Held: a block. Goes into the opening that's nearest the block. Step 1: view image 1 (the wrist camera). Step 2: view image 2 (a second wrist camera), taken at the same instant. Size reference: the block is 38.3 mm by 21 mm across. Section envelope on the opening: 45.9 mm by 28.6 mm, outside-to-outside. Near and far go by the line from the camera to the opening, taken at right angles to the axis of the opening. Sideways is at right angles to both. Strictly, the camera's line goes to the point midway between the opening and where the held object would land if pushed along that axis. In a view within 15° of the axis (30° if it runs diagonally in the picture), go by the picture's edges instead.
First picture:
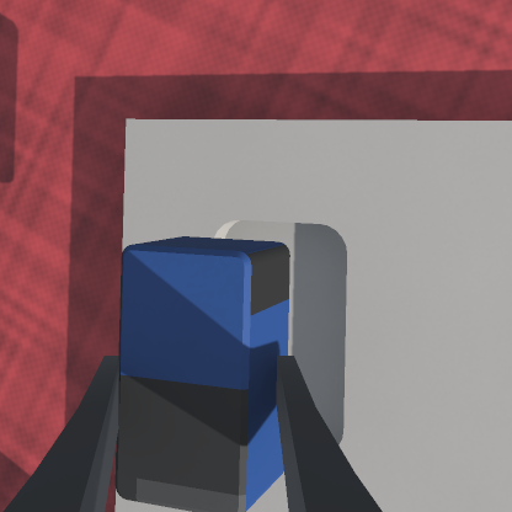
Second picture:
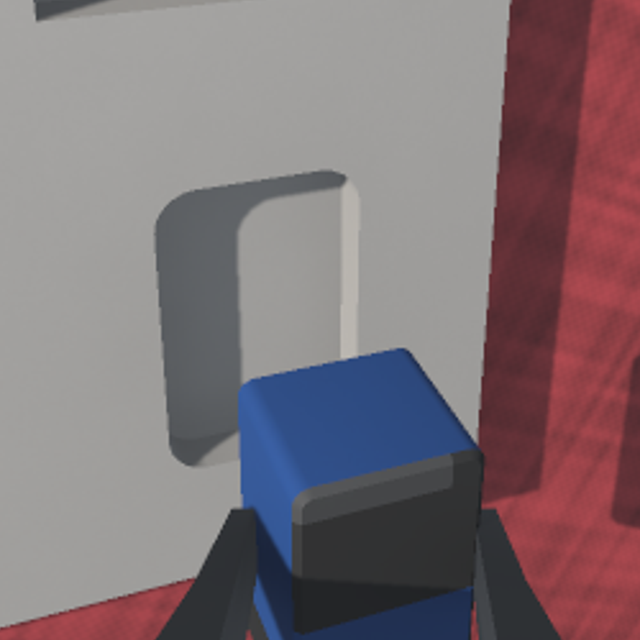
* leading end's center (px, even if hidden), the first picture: (229,352)
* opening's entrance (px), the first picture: (276,335)
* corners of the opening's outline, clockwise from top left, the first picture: (213,218), (347,225), (343,460), (207,440)
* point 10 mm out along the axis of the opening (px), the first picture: (260,344)
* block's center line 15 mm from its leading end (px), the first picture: (194,371)
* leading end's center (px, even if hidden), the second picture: (324,490)
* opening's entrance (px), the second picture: (262,325)
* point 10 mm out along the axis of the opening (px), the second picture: (284,364)
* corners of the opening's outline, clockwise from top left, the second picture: (151,196), (360,164), (355,432), (171,475)
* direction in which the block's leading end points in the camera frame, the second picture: [-0.37, -0.45, 0.81]
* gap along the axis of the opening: 33 mm
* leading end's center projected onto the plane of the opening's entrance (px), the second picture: (248,344)
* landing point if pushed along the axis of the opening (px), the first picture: (286,322)

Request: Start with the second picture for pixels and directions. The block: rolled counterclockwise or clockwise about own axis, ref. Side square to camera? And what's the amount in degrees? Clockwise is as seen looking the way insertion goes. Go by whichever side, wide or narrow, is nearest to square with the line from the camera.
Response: 21° clockwise

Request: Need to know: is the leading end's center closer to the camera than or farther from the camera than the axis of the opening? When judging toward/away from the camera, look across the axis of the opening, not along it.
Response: farther

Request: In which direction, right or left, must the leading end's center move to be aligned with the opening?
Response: right

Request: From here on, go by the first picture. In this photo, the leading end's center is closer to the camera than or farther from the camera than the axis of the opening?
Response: closer

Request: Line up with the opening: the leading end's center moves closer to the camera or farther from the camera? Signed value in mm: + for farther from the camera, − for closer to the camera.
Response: 3
